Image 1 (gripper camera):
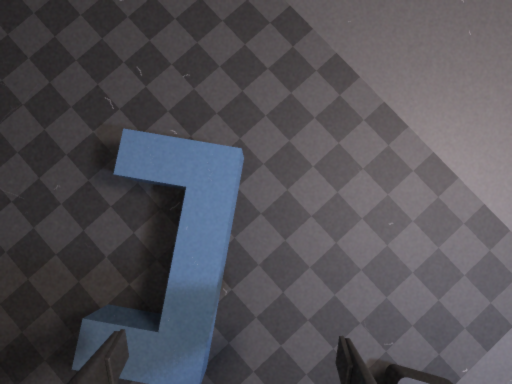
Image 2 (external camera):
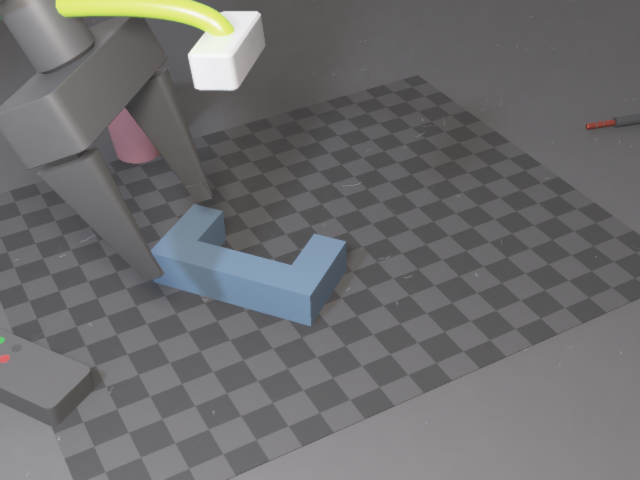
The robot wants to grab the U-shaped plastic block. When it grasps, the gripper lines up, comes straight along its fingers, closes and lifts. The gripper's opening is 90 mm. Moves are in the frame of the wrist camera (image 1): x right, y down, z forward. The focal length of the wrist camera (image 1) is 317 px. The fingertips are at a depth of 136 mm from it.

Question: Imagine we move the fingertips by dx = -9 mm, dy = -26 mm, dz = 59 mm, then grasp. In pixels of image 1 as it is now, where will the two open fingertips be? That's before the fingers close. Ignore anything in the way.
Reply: (152, 254) and (298, 258)

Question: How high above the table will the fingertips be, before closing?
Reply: 10 mm

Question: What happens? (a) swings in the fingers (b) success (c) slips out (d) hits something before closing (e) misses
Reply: b

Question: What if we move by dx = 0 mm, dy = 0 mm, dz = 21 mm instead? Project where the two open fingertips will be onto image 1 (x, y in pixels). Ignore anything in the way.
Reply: (145, 322) and (326, 327)

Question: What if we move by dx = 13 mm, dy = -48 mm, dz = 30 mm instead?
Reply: (176, 223) and (348, 228)
